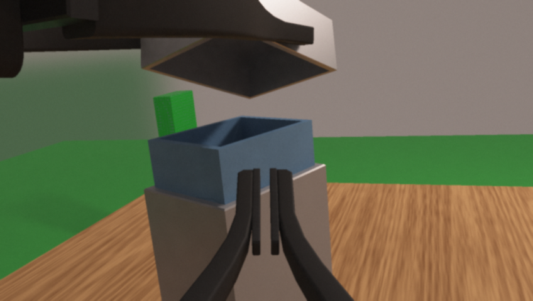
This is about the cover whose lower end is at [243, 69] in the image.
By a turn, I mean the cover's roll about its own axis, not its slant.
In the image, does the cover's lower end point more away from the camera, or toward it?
Toward
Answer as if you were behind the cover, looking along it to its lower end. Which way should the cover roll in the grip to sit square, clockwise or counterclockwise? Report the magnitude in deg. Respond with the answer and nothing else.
Counterclockwise, 1.7 deg
